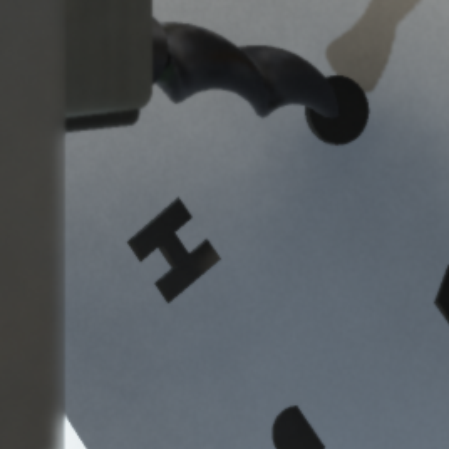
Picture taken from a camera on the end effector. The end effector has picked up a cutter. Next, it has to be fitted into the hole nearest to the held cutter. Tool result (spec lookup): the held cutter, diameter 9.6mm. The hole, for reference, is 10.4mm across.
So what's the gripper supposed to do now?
Swing the cutter's tail end 7 degrees toward the bottom of the picture and 3 degrees further from the camera, pivoting on its leading end. Shift the cutter 2.8 mm toward the bottom of the picture. Then guide it straight in.
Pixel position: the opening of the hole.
(336, 110)
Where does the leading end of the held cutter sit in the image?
(316, 92)
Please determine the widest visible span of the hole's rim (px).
70 px
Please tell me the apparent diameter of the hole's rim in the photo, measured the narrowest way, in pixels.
64 px
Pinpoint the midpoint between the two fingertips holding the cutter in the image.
(26, 28)
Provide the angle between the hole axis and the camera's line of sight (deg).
25 degrees
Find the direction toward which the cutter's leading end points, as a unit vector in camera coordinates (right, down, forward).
[0.30, 0.12, 0.95]
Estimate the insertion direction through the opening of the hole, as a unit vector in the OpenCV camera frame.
[0.34, 0.00, 0.94]
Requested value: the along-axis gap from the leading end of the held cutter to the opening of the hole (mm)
6.9 mm
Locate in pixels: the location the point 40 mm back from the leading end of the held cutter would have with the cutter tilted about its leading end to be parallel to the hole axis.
(172, 105)
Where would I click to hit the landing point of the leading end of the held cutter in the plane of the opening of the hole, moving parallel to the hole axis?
(336, 91)
